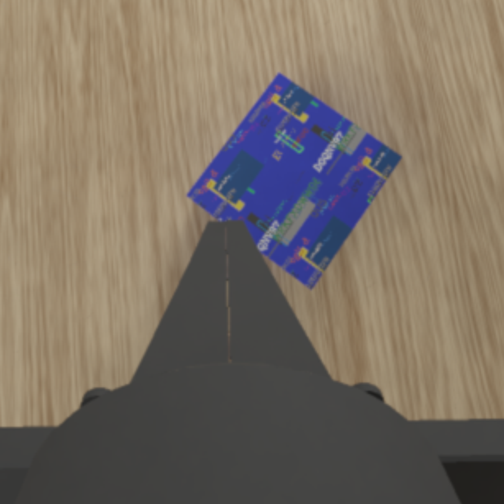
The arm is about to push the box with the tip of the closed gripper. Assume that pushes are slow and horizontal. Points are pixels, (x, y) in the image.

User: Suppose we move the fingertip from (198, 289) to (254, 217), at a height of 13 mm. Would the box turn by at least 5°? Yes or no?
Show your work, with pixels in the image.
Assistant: In the image, it goes mostly up.
The center of mass is at (284, 183). Projected to the push's height, it's at (279, 187).
The push's line passes through the center of mass.
Pushing up, through the center of mass, slides it with almost no turn.
Answer: No
